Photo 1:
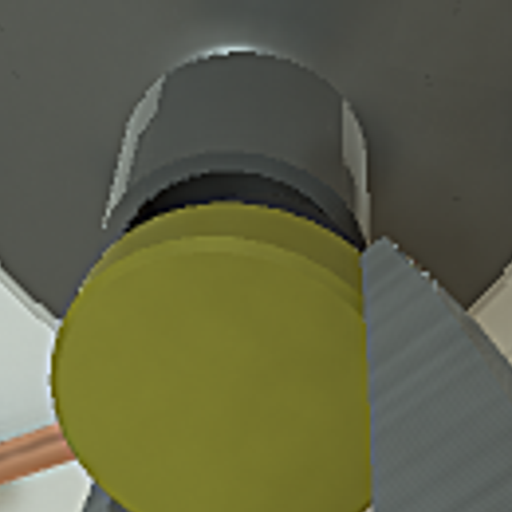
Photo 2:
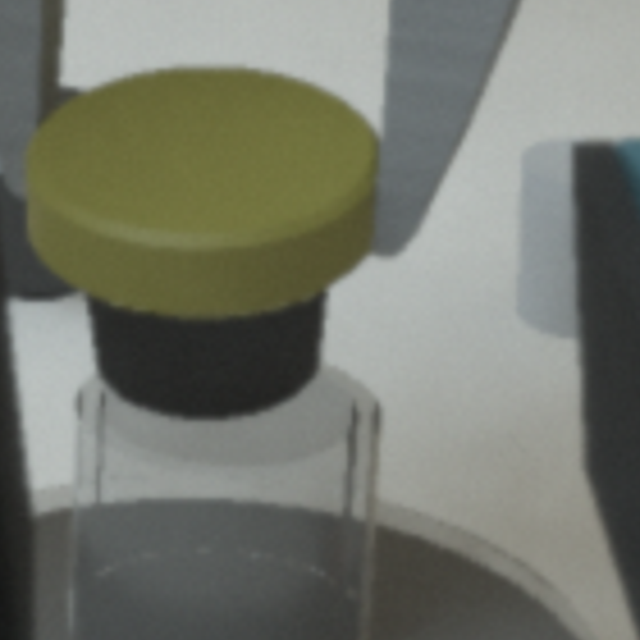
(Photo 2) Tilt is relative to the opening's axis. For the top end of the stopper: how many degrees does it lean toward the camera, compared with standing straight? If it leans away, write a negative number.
+8.9°
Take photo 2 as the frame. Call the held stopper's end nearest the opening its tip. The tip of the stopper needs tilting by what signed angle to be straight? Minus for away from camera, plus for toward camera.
+8.9°
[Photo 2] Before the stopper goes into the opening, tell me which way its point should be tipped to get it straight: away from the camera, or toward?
Toward
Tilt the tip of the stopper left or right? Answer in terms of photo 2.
Left
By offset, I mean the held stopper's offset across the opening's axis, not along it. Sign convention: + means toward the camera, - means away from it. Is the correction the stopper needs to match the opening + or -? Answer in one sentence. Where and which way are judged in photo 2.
The correction is +.
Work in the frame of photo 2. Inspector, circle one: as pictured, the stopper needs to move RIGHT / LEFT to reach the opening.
Right
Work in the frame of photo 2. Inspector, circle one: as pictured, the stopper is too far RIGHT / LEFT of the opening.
Left
